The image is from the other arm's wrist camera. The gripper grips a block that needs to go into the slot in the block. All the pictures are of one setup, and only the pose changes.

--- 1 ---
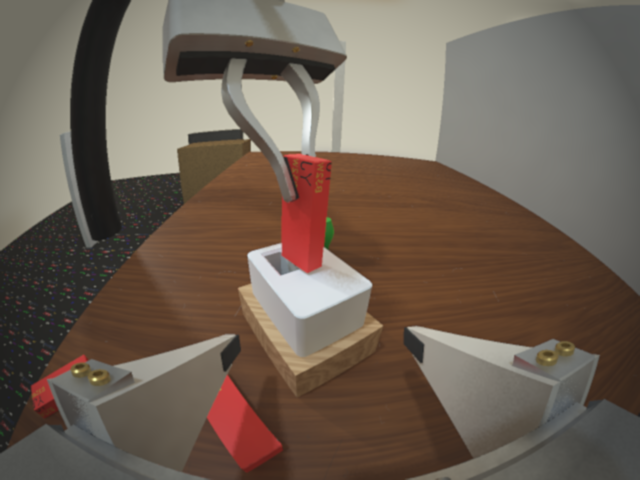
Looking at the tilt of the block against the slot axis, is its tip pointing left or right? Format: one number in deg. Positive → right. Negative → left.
-2.4

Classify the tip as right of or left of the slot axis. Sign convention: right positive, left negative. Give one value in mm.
13

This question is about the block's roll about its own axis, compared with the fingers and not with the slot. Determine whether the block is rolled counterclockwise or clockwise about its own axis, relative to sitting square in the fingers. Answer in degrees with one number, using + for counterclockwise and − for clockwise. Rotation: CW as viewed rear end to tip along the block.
4.6

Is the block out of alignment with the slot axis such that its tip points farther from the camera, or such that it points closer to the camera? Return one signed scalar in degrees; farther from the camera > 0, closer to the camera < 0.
-1.3

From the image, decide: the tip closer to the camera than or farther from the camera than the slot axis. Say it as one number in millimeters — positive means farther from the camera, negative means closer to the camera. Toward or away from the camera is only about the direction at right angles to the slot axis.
-4
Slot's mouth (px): (280, 260)

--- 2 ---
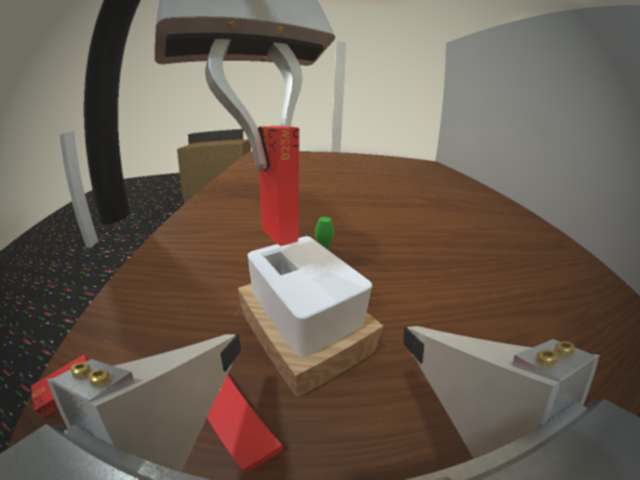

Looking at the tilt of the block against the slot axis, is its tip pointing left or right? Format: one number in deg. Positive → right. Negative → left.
0.0

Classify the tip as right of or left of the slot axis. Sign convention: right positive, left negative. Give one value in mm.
0

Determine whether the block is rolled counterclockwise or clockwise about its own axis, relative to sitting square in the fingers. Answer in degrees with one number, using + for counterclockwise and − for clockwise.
0.0

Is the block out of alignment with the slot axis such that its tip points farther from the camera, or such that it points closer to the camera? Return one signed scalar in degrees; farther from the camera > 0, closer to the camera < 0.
0.0

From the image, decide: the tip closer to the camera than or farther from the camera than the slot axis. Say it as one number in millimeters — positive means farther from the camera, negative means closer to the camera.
0
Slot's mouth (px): (280, 260)

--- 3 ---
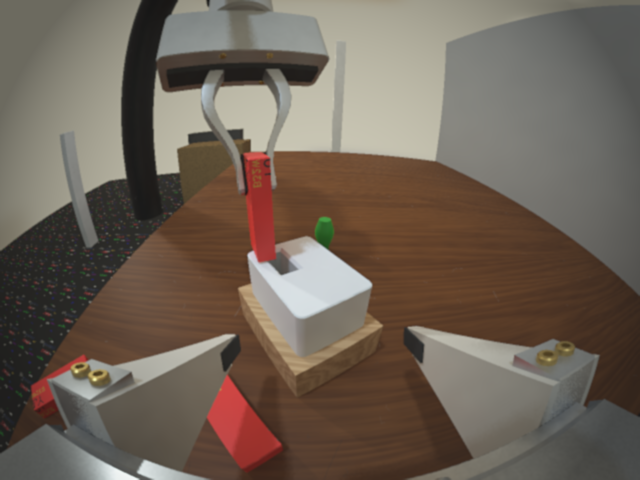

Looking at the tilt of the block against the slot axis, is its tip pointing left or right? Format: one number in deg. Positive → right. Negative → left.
1.1

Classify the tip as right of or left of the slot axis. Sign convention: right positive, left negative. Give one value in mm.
-12

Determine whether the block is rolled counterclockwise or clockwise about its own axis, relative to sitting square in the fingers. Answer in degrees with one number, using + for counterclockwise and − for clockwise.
-0.6

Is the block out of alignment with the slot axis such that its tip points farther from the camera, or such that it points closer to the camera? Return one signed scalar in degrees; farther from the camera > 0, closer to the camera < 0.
-0.5

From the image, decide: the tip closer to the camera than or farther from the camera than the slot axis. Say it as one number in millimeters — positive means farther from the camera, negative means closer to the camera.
11
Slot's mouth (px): (280, 260)

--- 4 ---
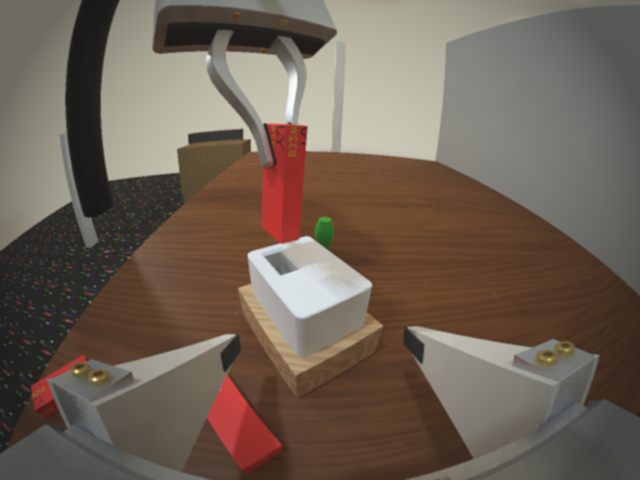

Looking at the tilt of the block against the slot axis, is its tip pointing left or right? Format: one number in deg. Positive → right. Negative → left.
-3.4

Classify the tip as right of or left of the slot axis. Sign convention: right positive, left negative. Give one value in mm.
0

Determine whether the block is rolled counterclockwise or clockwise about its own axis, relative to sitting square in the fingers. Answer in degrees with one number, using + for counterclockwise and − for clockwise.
-2.9

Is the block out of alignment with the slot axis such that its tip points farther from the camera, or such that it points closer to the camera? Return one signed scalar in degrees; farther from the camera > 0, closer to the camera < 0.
-1.5

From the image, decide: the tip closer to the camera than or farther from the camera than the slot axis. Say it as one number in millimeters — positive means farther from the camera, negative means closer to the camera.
0
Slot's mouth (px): (280, 260)

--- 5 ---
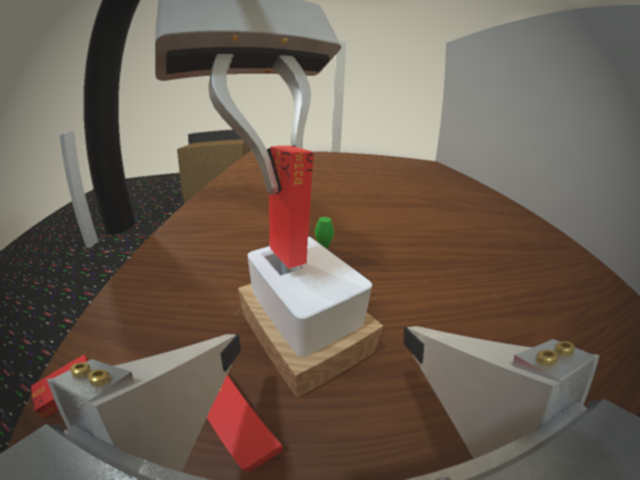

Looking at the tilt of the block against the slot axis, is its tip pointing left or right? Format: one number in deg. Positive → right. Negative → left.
-2.1

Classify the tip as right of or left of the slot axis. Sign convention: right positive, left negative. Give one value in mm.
4

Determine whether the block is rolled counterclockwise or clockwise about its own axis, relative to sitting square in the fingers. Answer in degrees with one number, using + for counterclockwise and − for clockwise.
0.0

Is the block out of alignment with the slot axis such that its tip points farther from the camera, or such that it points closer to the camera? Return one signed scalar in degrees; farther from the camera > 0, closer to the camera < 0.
-0.4

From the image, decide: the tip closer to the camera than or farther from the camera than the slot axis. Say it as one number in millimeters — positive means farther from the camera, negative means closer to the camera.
-6
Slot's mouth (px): (280, 260)

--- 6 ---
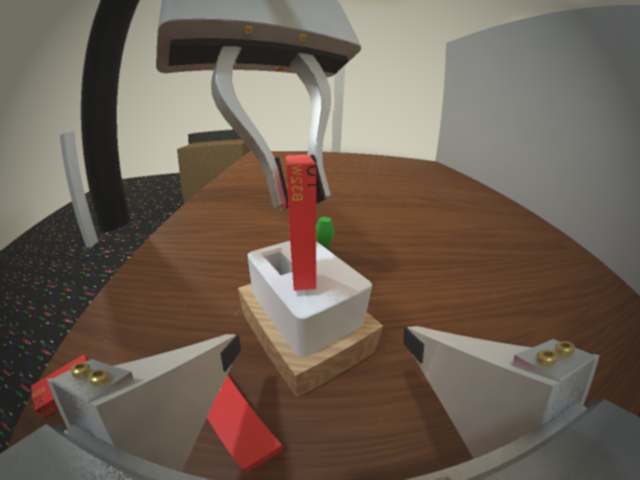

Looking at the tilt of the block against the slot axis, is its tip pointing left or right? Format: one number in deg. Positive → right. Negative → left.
2.1

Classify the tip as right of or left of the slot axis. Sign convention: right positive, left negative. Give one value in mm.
14

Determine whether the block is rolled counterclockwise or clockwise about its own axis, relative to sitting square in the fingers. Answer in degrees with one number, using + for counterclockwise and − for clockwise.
-26.9

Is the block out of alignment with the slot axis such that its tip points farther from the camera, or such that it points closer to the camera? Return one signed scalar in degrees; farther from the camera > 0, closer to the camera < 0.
-1.4

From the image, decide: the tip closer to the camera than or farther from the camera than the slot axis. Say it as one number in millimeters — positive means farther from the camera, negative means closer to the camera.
-24
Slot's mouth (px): (280, 260)

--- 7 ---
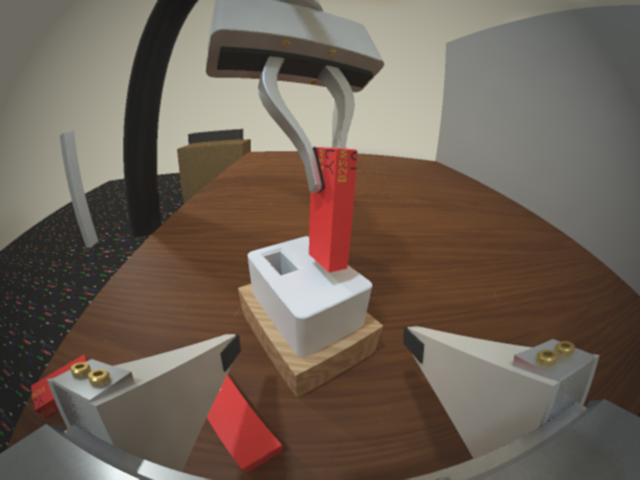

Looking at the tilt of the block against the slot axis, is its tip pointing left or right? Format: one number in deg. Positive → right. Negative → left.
-0.9

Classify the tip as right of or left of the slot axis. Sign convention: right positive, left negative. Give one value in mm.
29

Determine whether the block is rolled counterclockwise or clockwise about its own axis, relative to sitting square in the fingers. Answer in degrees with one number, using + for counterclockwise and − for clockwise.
0.0

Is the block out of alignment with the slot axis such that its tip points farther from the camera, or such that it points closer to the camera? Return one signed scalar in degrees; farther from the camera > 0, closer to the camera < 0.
-7.2

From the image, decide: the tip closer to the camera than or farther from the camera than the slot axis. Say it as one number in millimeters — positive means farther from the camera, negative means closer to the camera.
-14
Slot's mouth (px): (280, 260)

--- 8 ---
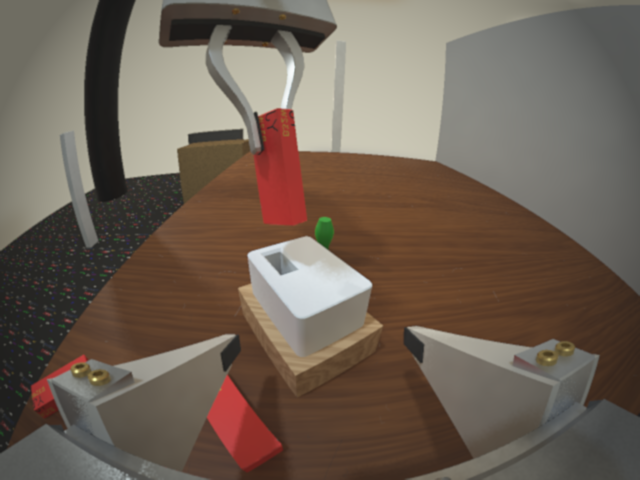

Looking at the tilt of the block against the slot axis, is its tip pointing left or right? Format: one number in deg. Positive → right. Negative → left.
7.0

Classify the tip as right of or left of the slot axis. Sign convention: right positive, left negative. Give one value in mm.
4

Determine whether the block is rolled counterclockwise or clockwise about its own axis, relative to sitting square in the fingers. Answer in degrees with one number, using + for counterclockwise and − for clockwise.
17.2

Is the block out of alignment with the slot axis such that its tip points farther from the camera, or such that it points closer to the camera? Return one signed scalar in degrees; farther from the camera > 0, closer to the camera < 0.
-13.3
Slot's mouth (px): (280, 260)
